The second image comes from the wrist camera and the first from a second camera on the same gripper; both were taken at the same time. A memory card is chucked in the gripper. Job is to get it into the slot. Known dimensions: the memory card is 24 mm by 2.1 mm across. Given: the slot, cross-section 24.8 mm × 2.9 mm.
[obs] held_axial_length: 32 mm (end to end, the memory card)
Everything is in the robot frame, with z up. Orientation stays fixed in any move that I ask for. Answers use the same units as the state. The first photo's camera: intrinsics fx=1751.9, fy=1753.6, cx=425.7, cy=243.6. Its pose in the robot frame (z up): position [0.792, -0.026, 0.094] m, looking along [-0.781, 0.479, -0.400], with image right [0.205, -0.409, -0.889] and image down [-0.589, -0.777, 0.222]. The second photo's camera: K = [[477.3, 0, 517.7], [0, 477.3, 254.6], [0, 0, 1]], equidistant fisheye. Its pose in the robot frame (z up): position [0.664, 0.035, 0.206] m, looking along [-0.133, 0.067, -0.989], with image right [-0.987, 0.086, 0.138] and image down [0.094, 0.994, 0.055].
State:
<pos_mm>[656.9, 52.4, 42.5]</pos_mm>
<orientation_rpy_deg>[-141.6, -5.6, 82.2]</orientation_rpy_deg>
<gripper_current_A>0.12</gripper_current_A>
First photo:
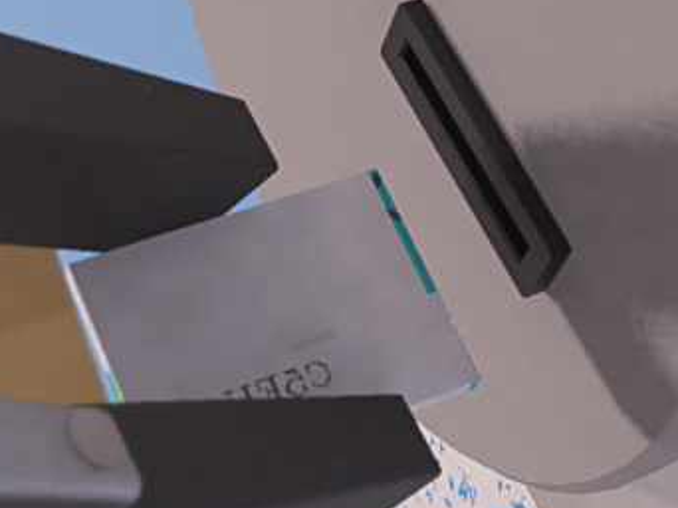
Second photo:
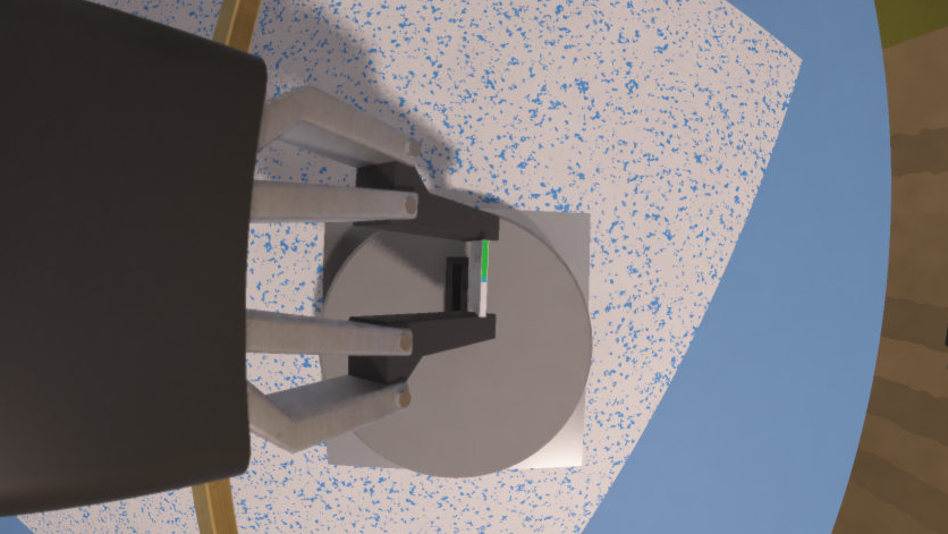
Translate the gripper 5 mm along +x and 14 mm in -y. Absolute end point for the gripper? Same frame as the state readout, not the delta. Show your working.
Now at [656.9, 52.4, 42.5]
Move by [5.0, -14.0, 0.0]
x: 656.9 + 5.0 = 661.9
y: 52.4 - 14.0 = 38.4
z: 42.5 + 0.0 = 42.5
So: [661.9, 38.4, 42.5]
